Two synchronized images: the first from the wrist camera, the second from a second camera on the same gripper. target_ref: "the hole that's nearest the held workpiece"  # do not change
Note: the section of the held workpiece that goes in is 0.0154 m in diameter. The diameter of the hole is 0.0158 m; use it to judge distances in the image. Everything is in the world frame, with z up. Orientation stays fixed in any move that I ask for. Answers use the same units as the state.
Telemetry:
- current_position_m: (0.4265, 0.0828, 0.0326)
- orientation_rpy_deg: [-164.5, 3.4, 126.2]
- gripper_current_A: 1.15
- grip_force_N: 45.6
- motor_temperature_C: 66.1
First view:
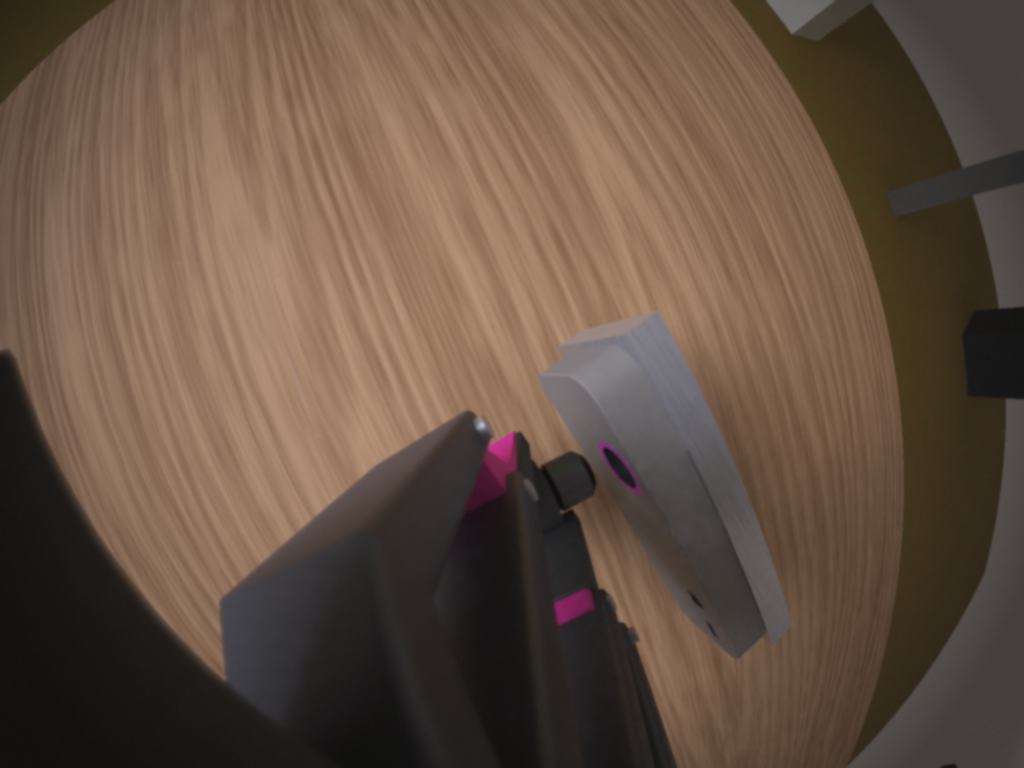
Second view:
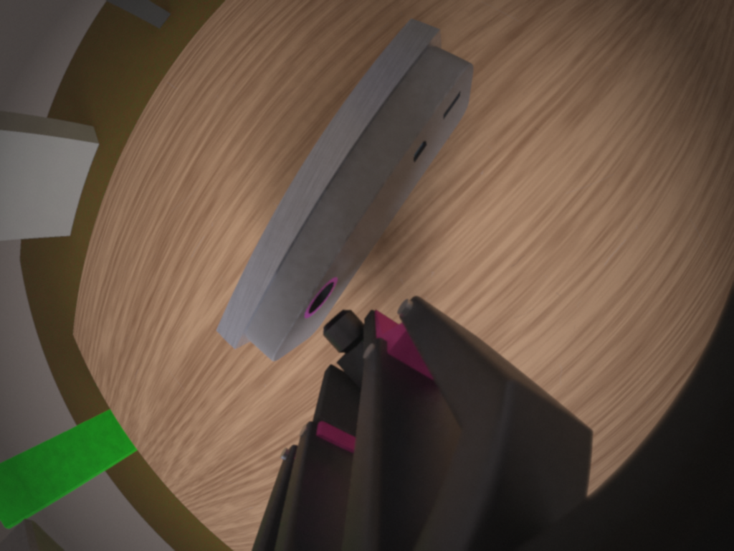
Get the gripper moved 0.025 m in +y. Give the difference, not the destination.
(0.0000, 0.0250, 0.0000)
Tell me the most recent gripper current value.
1.15 A
